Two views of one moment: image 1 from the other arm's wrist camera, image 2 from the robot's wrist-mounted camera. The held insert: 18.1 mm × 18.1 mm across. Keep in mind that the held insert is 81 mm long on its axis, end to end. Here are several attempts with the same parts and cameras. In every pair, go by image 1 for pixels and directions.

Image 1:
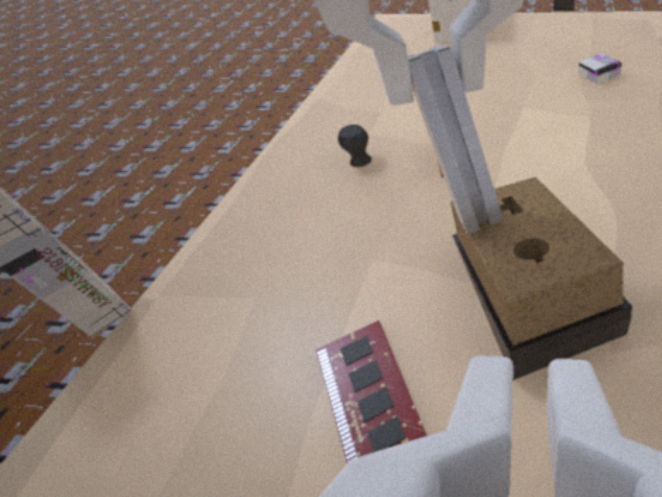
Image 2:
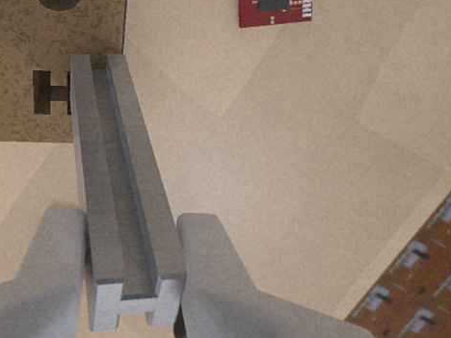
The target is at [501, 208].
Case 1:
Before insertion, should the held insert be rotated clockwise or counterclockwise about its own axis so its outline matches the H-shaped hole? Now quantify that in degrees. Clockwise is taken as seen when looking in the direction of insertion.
Counterclockwise, 1°
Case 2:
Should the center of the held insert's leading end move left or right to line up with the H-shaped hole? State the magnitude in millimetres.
Right, 11 mm
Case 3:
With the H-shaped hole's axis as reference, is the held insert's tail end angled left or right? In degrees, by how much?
Left, 7°
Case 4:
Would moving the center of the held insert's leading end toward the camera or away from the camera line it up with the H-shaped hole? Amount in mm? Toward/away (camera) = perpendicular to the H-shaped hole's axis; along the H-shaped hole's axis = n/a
Away, 12 mm
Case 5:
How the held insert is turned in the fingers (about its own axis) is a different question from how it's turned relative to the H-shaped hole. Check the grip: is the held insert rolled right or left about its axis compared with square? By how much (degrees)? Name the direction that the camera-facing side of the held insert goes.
Left, 3°
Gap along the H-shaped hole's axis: 2 mm

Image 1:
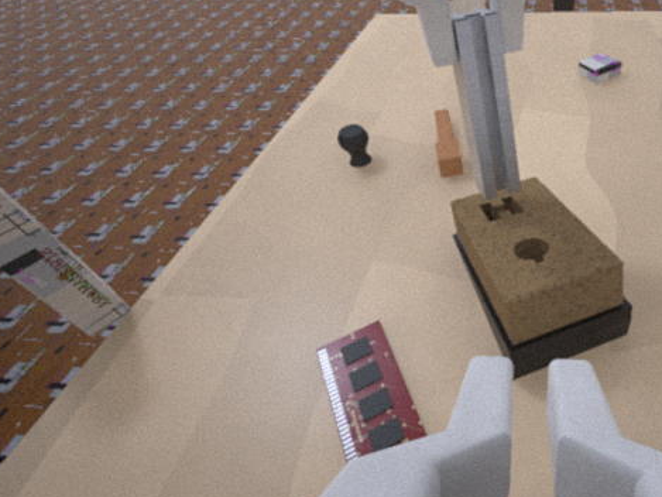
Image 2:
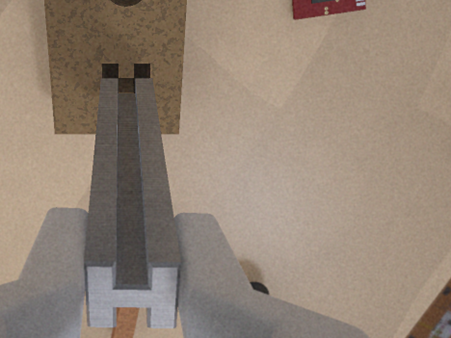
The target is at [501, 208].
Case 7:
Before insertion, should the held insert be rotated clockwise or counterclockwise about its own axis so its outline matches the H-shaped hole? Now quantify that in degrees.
0°
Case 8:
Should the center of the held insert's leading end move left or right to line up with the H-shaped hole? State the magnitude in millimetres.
0 mm
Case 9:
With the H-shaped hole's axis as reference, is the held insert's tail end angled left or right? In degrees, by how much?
0°
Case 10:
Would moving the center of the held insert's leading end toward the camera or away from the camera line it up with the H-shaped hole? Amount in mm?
0 mm
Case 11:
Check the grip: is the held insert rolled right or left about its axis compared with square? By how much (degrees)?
Right, 2°
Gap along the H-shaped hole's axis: 12 mm
